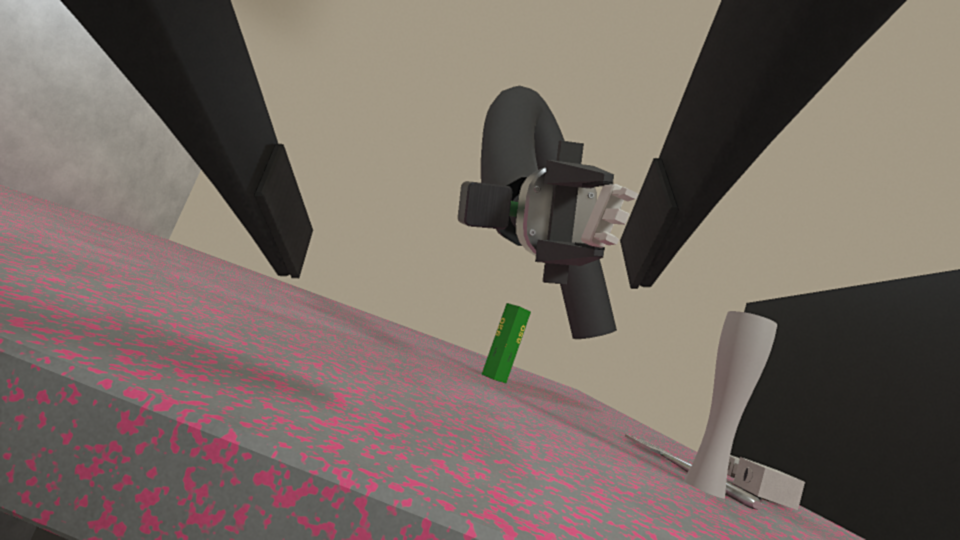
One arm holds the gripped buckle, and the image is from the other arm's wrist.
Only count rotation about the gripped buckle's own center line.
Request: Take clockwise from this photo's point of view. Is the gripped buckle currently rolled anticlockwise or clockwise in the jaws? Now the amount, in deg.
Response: 17° clockwise
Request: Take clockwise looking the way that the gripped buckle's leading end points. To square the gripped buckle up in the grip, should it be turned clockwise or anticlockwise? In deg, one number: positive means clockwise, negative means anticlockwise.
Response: 17
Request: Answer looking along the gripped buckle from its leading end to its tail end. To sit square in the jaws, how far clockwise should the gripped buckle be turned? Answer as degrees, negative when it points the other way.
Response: -17
